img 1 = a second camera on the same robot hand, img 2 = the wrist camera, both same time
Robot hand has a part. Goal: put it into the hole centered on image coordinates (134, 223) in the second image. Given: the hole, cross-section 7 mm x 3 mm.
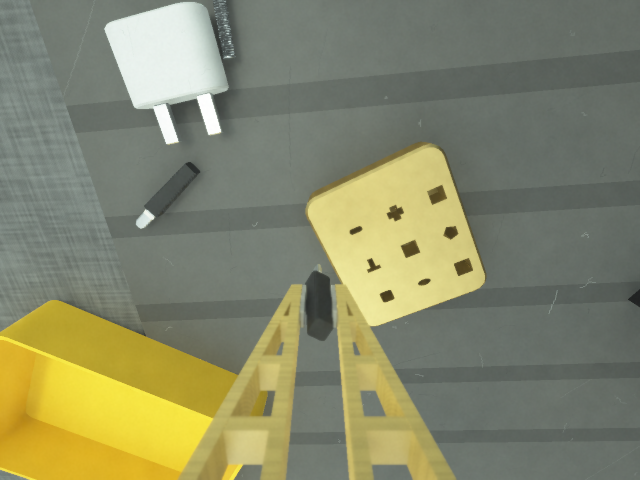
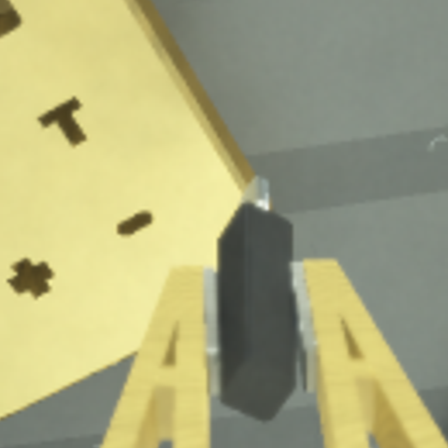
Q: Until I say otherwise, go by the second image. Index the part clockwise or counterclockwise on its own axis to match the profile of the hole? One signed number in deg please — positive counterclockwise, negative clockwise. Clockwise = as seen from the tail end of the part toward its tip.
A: -33
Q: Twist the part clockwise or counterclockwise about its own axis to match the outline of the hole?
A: clockwise
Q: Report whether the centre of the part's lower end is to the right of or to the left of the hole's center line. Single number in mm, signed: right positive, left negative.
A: 20
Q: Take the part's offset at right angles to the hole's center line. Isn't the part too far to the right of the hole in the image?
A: Yes
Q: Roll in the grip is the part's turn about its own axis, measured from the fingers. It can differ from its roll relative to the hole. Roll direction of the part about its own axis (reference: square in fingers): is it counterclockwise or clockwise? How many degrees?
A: 31 degrees clockwise
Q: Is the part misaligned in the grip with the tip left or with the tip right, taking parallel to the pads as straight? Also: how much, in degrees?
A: 2 degrees right
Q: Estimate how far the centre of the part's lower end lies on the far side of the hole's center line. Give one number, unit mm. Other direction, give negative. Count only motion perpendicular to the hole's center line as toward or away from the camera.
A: -13
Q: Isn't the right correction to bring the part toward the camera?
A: No
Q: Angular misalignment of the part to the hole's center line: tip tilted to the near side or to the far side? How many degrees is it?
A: 2 degrees to the near side
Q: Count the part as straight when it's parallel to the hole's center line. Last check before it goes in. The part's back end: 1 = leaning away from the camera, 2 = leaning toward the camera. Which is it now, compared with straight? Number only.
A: 1
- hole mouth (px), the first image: [355, 230]
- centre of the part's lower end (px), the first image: [316, 267]
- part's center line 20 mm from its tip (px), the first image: [317, 287]
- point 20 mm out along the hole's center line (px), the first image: [358, 245]
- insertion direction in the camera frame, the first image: [0.05, -0.37, 0.93]
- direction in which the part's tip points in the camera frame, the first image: [-0.04, -0.34, 0.94]
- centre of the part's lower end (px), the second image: [253, 186]
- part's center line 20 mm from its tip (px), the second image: [254, 256]
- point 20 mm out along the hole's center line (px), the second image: [134, 284]
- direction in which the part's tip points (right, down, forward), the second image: [0.05, -0.52, 0.85]
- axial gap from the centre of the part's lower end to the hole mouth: 16 mm
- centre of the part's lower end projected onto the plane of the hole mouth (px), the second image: [243, 143]
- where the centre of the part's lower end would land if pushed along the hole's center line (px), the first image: [318, 254]
